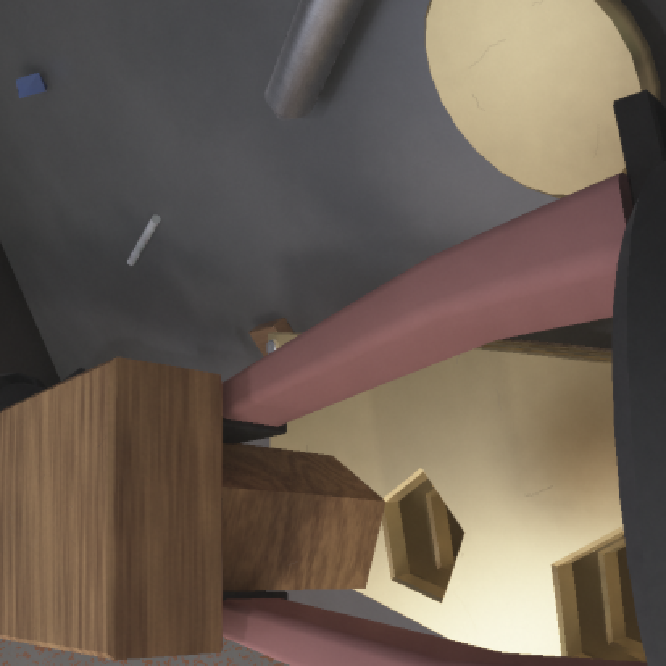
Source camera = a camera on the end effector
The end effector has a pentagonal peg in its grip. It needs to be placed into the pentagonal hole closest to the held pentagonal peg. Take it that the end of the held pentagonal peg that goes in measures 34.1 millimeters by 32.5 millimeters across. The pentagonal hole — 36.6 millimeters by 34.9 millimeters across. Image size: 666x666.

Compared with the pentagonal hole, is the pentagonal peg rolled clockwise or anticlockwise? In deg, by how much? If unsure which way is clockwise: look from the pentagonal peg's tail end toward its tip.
Anticlockwise, 15 degrees
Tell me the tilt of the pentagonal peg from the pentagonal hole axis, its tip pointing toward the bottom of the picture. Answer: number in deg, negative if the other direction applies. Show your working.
Tip at (333, 528)
50 mm back along its center line: (161, 520)
If it were straight, that would be at (141, 561)
The difference has a component of 35.2 px toward the top of the picture
At about 4.71 px/mm, that's 35.2 / 4.71 = 7.5 mm
Its tail end leans asin(7.5 / 50) = 9° that way, so its tip points toward the bottom of the picture
Answer: 9
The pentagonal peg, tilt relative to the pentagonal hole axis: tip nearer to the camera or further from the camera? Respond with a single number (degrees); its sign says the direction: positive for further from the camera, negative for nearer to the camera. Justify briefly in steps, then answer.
If it were straight, the pentagonal peg would be seen about 57° from end-on
It's seen about 45° from end-on
Its tail end leans 57 - 45 = 12° nearer to the camera, so its tip points further from the camera
Answer: 12
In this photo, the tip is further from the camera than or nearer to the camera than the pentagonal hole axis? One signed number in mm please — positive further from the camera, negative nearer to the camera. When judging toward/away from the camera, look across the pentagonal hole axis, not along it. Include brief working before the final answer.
Tip at (333, 528), pentagonal hole at (418, 537)
Gap along the axis ≈ 40.4 mm
Pushed straight in, it lands at (455, 508)
Its miss has a component of 41.7 px nearer to the camera
Scale that way ≈ 2.27 px/mm
Offset = 41.7 / 2.27 = 18.4 mm
Answer: -18.4
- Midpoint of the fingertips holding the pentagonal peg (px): (181, 517)
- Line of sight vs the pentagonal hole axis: 51 degrees
